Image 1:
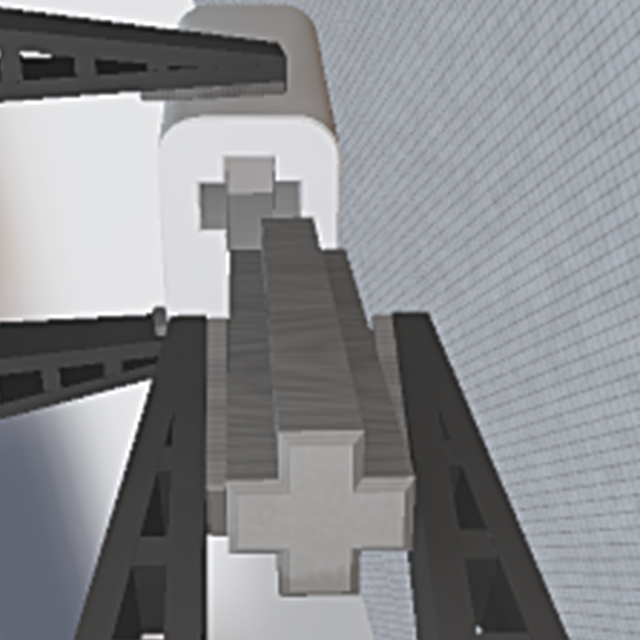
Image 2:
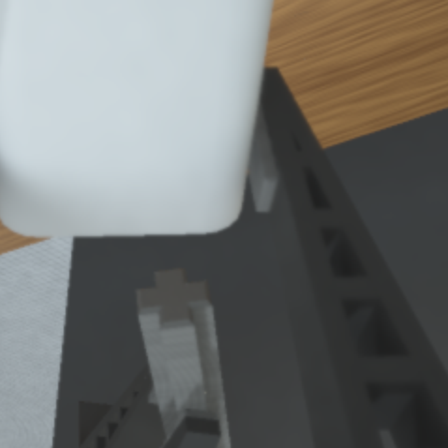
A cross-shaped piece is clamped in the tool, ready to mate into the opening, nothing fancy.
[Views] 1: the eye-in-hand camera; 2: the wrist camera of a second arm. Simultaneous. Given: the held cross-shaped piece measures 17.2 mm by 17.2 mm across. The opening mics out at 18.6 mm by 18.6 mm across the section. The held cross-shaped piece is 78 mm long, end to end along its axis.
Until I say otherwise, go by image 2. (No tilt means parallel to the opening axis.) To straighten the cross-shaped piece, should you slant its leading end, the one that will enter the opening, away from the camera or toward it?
away
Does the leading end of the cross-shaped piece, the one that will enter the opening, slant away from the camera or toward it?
toward
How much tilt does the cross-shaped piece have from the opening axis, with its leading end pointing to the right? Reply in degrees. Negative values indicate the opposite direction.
-10
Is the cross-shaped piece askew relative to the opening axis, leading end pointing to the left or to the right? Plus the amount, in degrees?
10° left
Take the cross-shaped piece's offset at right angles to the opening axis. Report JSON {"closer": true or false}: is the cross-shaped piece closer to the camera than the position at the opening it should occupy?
{"closer": false}
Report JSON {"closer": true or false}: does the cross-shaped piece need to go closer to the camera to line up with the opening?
{"closer": true}
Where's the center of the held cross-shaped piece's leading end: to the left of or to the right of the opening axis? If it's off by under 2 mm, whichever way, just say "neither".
right
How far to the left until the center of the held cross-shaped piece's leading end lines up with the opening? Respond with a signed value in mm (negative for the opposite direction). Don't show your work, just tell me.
7
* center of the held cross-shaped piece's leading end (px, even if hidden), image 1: (287, 272)
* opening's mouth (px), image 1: (251, 206)
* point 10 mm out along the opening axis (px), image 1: (251, 229)
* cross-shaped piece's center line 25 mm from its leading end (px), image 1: (294, 328)
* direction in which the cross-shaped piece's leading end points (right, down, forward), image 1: [-0.03, -0.44, 0.90]
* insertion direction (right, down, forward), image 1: [-0.03, -0.59, 0.81]
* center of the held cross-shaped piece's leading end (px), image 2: (172, 294)
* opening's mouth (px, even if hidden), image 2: (148, 174)
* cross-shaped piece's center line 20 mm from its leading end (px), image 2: (181, 345)
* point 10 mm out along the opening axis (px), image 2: (146, 211)
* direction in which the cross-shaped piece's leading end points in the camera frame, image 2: [-0.19, -0.75, -0.64]
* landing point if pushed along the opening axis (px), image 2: (184, 156)
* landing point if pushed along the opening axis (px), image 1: (278, 165)
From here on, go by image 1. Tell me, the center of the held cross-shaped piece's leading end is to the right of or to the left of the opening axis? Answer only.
right
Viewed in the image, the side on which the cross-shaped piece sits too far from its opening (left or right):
Right
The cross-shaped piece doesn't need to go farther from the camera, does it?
Yes, it does.
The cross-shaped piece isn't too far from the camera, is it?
No, it isn't.
